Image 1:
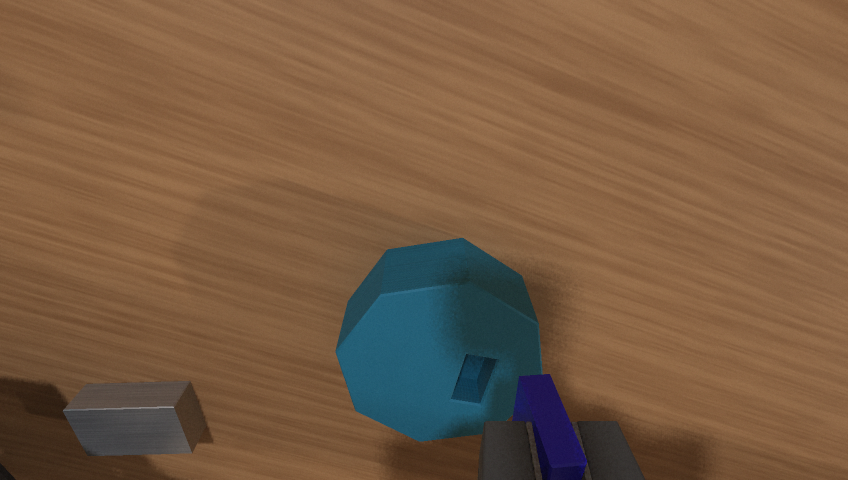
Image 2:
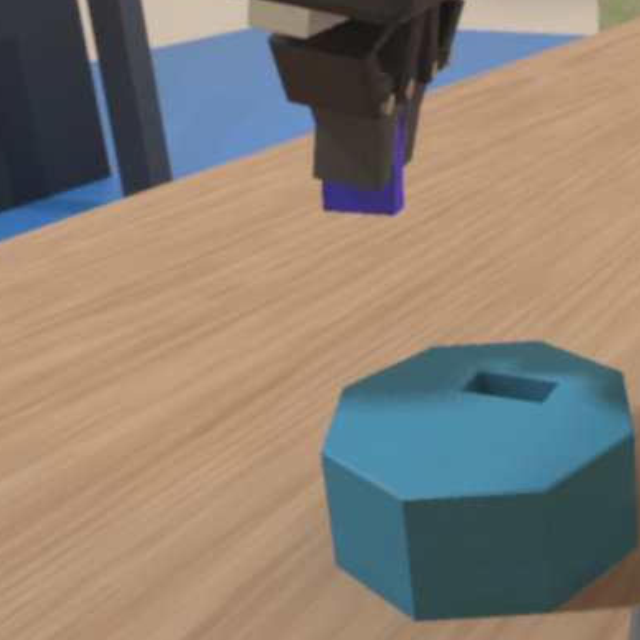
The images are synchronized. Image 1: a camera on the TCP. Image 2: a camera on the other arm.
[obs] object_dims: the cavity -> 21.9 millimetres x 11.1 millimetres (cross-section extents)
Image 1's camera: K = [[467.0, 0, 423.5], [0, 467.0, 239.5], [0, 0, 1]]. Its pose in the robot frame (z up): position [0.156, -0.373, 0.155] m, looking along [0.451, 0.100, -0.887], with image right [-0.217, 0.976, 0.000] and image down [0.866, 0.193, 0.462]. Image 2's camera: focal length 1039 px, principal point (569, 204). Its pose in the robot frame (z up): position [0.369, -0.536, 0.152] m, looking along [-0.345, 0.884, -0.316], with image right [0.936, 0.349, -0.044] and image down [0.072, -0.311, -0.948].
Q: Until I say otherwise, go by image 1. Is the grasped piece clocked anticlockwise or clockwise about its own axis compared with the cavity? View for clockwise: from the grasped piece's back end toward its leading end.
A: Anticlockwise
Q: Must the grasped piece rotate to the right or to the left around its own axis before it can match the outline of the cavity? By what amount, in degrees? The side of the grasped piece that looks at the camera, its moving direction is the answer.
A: 13 deg right
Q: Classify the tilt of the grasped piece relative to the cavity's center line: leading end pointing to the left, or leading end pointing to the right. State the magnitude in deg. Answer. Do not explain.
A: 5 deg left
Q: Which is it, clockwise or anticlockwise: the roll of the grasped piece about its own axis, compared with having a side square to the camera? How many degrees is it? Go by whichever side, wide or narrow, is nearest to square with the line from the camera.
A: 20 deg clockwise
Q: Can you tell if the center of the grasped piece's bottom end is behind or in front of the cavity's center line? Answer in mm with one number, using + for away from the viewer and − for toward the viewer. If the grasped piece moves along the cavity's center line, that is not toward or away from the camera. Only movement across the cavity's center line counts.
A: -33
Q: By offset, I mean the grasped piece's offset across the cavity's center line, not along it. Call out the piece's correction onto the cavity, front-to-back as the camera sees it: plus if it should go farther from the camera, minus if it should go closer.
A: +33 mm
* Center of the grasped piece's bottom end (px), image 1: (529, 400)
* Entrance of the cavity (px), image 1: (473, 380)
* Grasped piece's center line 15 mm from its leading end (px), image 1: (549, 456)
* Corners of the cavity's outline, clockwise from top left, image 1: (466, 355), (497, 360), (480, 405), (450, 400)
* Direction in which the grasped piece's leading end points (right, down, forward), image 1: [-0.10, -0.52, 0.85]
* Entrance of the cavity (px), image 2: (509, 384)
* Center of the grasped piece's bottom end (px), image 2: (363, 210)
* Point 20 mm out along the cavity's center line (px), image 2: (504, 310)
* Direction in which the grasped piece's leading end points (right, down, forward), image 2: [-0.03, 0.97, 0.23]
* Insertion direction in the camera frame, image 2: [0.04, 0.95, 0.32]
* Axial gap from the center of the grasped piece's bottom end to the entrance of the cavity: 42 mm
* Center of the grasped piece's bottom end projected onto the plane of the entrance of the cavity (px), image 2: (380, 366)
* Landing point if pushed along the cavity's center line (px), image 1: (502, 299)
